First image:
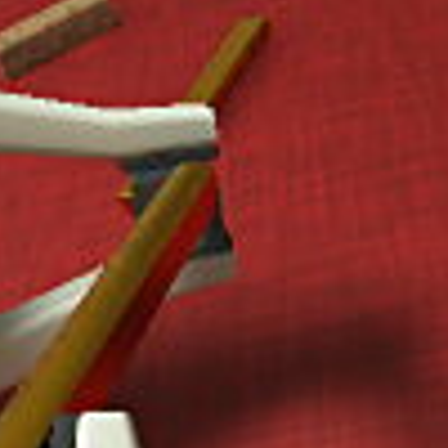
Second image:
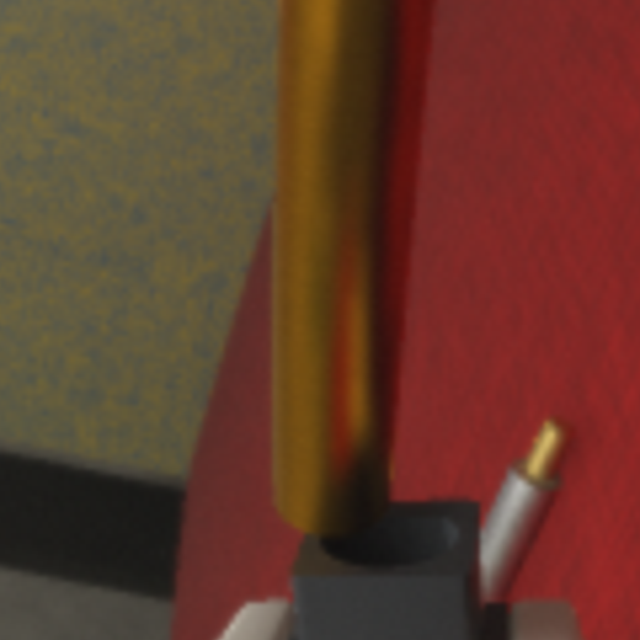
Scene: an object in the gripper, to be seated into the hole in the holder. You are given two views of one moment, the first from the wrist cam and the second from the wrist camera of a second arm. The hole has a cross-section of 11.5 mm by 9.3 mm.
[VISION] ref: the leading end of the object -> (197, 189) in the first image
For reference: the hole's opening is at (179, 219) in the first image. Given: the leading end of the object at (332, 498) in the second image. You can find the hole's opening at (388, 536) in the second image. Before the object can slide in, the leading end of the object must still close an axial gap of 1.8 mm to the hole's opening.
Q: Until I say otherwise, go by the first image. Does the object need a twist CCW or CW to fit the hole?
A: It needs an 11° twist CCW.

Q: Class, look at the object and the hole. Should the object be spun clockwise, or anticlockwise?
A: anticlockwise

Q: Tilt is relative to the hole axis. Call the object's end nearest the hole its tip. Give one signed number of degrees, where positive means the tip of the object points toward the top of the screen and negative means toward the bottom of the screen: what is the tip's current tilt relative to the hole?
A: 11

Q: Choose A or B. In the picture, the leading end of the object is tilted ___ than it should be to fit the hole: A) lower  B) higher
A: B

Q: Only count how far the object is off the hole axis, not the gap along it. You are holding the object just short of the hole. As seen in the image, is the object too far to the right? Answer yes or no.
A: Yes

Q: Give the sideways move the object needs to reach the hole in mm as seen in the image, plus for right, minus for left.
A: -2.9 mm

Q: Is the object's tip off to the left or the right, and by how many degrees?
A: The right, 17°

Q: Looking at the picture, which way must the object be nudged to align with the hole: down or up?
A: Down

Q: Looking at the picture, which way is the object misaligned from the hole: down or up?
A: Up
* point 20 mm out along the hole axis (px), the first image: (185, 250)
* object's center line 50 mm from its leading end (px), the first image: (102, 337)
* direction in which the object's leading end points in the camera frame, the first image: [0.28, -0.61, 0.74]
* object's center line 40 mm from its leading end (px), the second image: (352, 66)
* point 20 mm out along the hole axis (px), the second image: (375, 302)
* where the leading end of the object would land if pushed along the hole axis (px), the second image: (334, 517)
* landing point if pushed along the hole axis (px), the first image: (197, 187)

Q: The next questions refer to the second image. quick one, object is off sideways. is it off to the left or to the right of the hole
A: to the left

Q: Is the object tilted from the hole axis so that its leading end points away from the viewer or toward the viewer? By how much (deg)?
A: away, 20°

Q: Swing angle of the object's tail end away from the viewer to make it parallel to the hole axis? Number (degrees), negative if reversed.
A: 20
